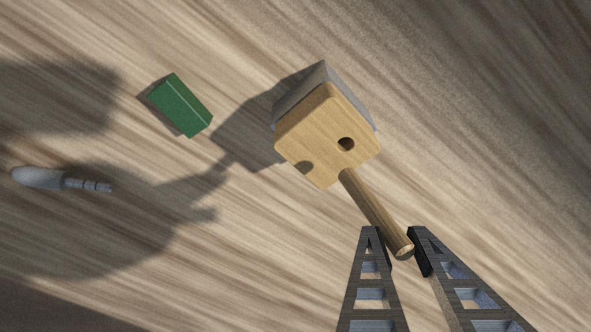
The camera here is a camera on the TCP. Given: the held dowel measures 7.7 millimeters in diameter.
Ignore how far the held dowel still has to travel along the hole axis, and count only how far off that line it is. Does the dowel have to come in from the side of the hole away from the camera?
Yes

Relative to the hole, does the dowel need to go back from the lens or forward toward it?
Forward toward the lens, 2.8 mm.

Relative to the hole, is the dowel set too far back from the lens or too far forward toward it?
Too far back from the lens, 2.8 mm.

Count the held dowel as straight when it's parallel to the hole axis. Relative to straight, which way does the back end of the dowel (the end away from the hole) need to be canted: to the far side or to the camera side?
Camera side

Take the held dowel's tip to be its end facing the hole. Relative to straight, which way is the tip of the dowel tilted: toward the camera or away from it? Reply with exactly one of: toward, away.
toward

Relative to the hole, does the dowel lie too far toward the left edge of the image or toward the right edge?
It lies too far toward the left edge.

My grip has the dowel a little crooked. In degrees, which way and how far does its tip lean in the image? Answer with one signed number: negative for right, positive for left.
17.5°
